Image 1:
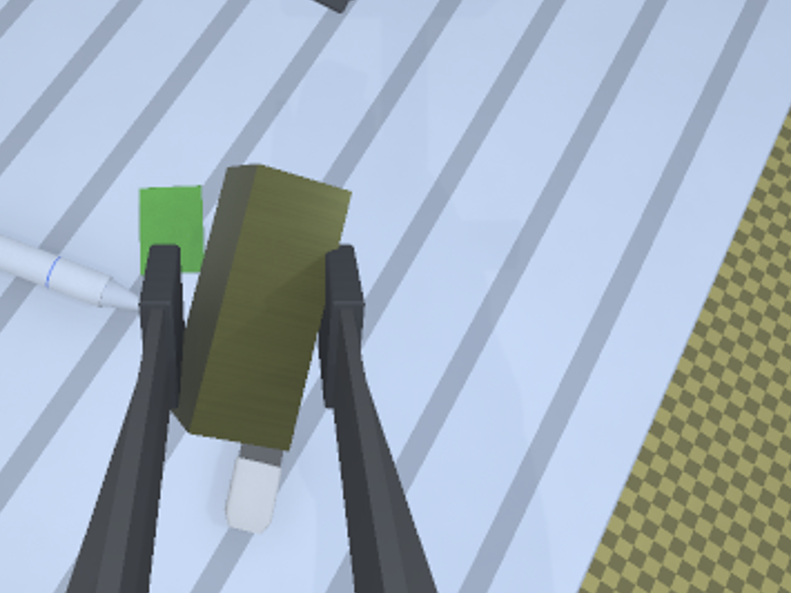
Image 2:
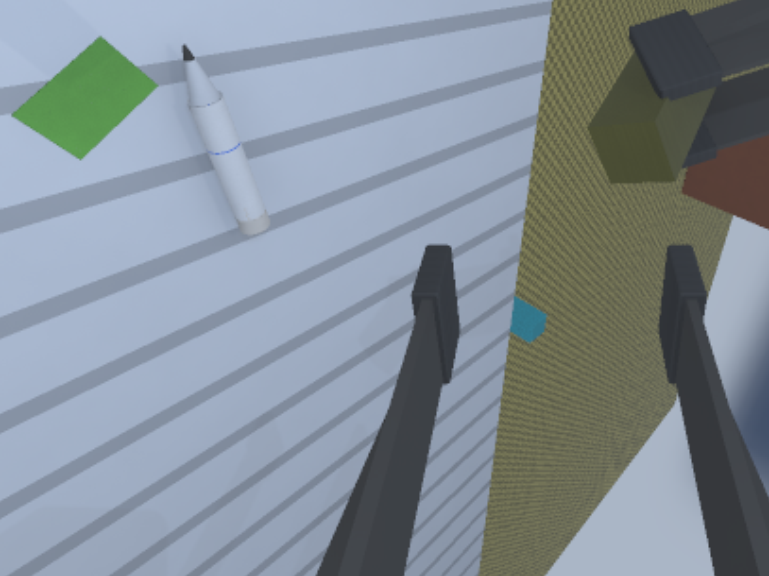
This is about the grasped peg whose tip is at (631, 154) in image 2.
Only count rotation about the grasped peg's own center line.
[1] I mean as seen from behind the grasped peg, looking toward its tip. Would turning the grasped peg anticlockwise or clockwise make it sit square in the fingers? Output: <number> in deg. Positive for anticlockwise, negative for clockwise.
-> +19
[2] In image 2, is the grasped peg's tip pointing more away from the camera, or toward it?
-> Toward
